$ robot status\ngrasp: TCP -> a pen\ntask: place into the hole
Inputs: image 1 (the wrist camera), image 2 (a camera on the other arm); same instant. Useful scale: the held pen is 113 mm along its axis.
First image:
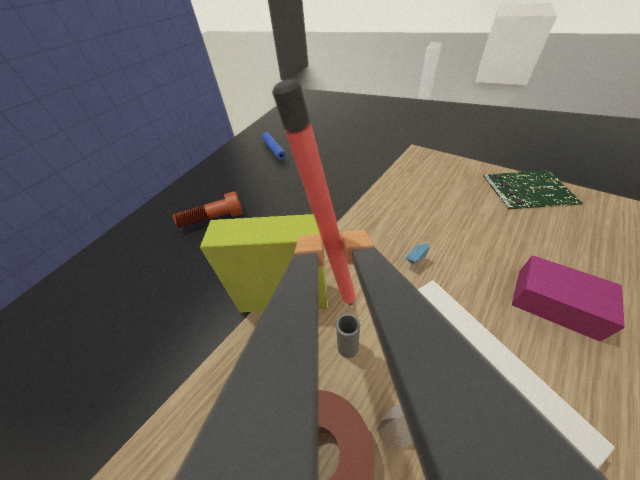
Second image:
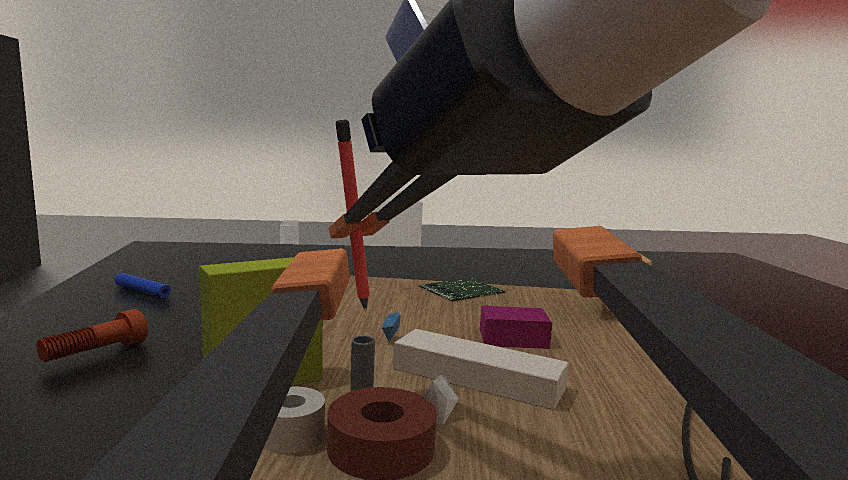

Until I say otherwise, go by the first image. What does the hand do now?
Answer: Tilt the pen's back end 9.0 deg to the right, pivoting on its leading end. Move the pen 1.9 mm to the left and 2.3 mm toward the viewer. Then guide it straight in.
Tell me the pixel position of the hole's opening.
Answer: [348, 324]
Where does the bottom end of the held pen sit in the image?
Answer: [351, 306]
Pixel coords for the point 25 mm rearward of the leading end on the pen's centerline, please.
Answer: [344, 281]
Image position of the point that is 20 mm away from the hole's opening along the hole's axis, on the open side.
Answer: [348, 307]
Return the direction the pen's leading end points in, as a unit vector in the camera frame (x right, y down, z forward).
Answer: [0.23, 0.66, 0.71]
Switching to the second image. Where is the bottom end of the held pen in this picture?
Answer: [365, 311]
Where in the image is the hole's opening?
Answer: [363, 339]
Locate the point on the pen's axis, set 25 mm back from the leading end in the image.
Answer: [360, 272]
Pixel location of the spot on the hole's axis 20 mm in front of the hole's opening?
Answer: [364, 308]
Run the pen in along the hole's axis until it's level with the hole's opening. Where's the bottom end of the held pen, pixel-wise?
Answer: [364, 338]
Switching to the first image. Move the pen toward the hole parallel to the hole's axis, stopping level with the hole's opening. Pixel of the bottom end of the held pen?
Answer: [351, 320]
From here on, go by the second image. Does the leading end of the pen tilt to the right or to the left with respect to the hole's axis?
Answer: right
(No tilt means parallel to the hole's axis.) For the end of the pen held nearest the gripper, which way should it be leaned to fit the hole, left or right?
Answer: right
